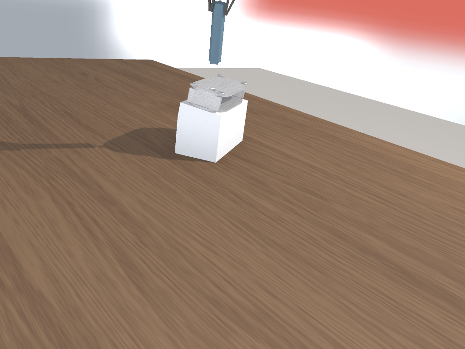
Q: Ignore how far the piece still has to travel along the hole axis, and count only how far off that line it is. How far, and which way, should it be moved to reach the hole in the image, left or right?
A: 3 mm right

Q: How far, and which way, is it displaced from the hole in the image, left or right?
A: 3 mm left

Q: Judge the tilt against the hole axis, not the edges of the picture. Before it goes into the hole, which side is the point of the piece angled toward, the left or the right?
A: It's angled toward the right.

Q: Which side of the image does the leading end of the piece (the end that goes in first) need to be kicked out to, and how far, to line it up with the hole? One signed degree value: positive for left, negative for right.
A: 7°

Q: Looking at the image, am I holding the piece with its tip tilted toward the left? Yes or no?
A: No

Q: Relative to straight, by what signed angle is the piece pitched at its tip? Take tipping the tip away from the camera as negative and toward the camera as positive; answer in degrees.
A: -18°
